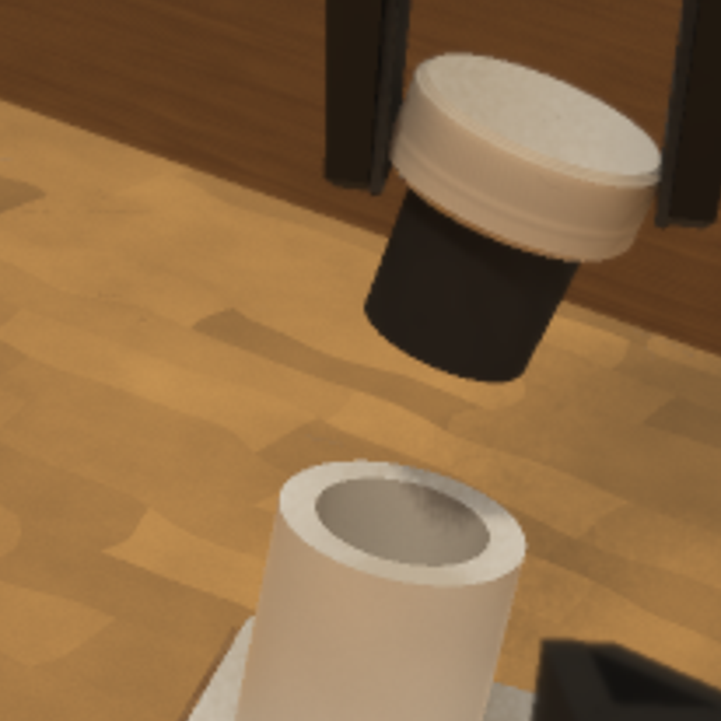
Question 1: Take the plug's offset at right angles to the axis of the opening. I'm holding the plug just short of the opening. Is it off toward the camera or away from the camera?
It's off toward the camera.
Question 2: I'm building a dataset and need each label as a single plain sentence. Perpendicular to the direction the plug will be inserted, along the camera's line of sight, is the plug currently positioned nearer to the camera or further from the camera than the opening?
It is positioned nearer to the camera.
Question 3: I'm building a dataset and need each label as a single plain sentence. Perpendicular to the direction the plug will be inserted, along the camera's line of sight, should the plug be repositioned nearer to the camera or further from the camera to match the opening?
It should be repositioned further from the camera.
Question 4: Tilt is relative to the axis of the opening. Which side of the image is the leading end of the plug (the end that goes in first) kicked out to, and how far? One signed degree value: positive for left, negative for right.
10.2°
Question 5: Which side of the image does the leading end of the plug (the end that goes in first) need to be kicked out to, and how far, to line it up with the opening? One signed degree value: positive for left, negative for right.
-10.2°
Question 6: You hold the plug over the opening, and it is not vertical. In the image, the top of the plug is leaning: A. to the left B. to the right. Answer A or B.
B
